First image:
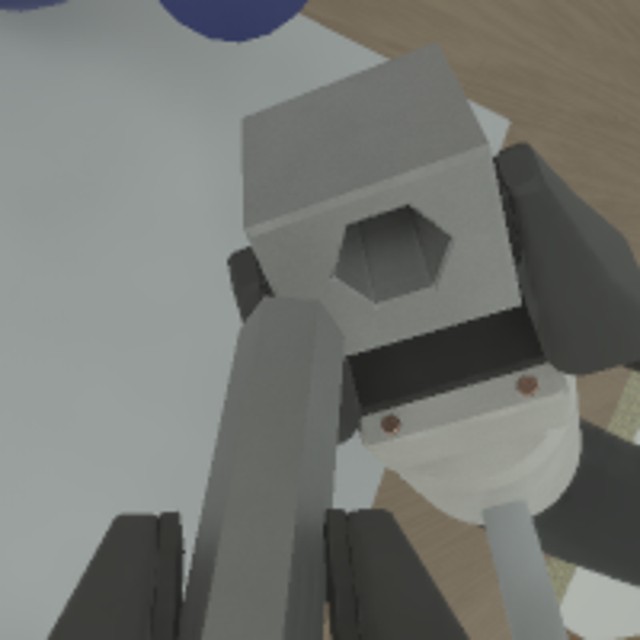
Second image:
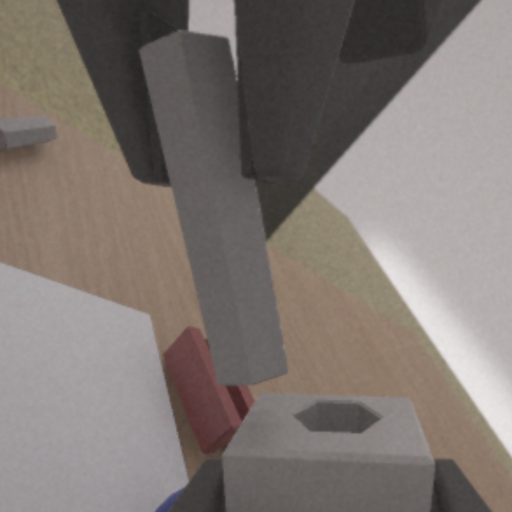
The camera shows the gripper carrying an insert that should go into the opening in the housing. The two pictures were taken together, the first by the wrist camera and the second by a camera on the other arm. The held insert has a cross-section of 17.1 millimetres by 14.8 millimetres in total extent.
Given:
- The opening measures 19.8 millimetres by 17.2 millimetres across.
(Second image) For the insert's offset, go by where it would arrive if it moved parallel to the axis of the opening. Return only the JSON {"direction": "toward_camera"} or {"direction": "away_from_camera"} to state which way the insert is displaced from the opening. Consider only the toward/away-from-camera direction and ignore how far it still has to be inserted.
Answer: {"direction": "away_from_camera"}
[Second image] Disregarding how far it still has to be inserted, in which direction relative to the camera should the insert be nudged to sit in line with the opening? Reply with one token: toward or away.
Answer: toward
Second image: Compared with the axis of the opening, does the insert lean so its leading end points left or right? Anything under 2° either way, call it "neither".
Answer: Right
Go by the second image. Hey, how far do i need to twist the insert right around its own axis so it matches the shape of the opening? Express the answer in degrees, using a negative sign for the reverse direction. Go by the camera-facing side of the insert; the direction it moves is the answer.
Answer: 20
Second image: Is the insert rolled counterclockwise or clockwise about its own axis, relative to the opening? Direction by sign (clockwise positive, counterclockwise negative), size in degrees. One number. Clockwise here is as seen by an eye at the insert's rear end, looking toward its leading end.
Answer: 20
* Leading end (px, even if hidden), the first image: x=292, y=330
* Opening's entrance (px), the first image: x=391, y=258
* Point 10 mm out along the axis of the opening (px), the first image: x=401, y=296
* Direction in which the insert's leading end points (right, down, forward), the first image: [0.15, -0.72, 0.68]
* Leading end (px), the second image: x=254, y=374
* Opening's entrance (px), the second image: x=336, y=414
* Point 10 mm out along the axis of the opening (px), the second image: x=338, y=371
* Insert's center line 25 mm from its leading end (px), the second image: x=230, y=255
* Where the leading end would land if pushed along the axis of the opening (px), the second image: x=256, y=412
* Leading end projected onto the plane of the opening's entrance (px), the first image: x=289, y=296
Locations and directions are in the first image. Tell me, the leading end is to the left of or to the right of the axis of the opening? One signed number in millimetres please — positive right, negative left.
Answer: -17.7
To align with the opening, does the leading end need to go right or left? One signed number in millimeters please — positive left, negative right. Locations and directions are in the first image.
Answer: -17.7
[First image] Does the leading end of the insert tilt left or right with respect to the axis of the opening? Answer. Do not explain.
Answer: Right
